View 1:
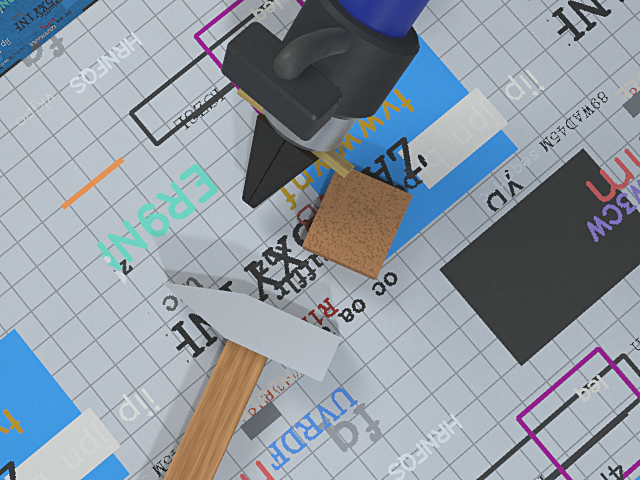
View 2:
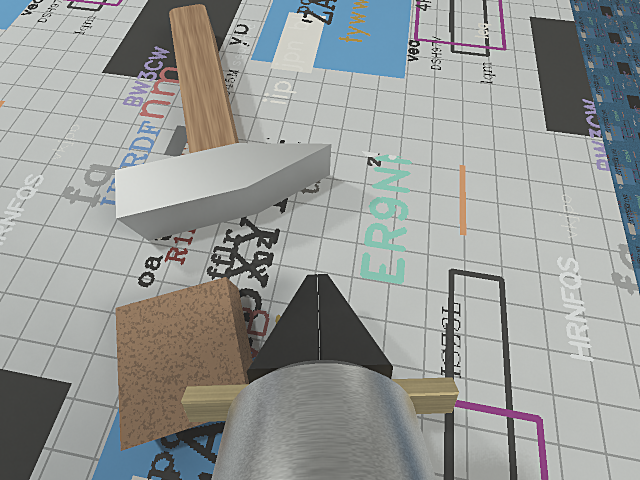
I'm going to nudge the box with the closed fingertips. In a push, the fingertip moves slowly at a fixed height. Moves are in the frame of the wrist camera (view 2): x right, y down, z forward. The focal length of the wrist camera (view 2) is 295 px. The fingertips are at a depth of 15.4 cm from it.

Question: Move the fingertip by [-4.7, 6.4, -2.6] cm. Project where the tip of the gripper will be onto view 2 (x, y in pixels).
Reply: [208, 432]

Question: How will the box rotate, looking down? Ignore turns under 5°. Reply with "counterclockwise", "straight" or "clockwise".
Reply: clockwise
